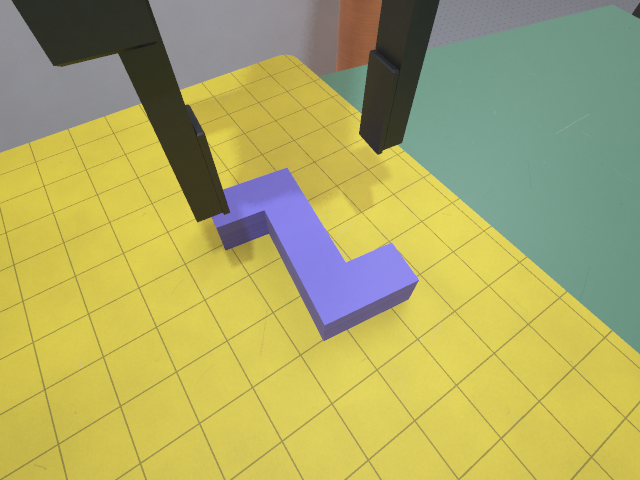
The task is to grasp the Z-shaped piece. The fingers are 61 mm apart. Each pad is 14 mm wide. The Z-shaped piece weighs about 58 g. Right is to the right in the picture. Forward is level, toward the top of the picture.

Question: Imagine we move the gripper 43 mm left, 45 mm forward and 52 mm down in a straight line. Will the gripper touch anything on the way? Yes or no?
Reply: No
